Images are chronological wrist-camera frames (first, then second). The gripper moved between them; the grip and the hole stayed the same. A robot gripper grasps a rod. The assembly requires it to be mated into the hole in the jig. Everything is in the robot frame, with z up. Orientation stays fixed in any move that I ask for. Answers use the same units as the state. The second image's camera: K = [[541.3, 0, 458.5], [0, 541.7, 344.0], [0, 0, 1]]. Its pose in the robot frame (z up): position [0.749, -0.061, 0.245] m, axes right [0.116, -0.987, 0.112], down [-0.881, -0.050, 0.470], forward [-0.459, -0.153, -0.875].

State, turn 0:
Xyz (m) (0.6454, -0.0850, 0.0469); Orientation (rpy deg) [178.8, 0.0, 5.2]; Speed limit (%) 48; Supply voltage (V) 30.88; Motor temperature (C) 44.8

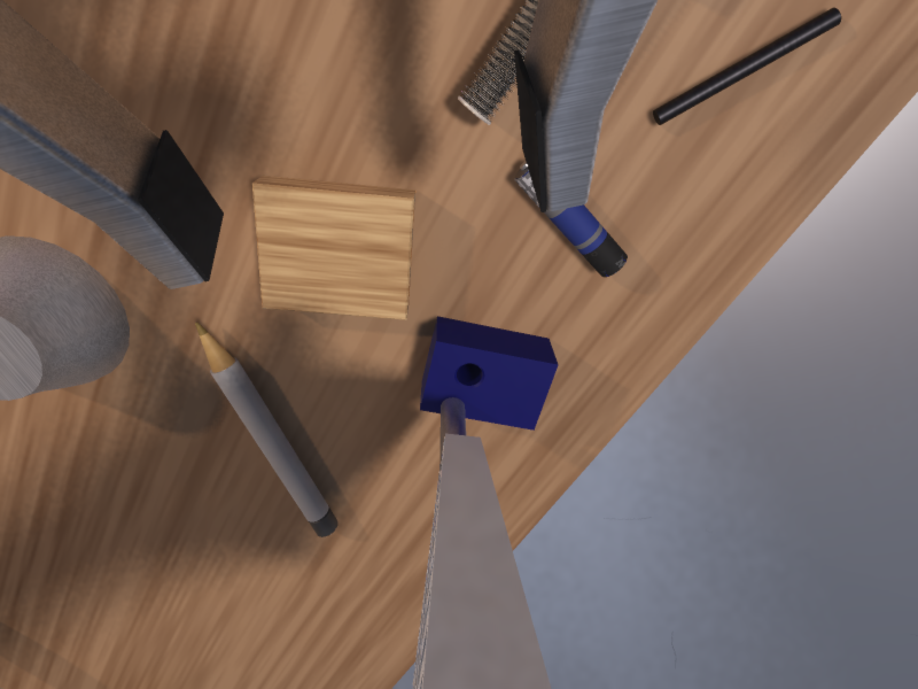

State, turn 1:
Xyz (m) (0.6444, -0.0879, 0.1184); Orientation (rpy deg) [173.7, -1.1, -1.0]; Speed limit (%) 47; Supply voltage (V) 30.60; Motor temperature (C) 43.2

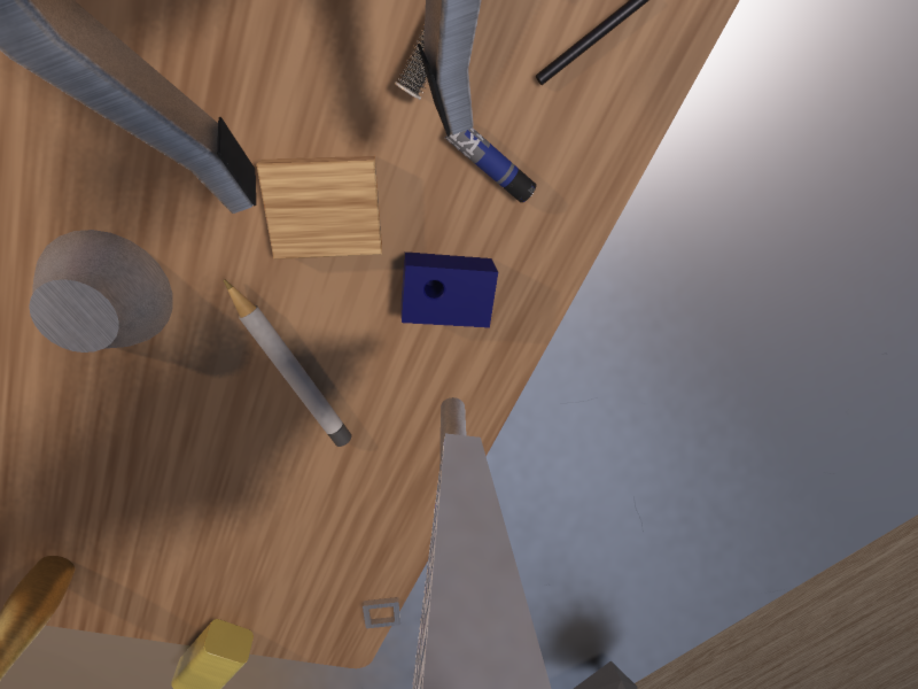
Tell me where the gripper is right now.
(0.6444, -0.0879, 0.1184)
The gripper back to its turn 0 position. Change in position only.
(0.0010, 0.0029, -0.0715)
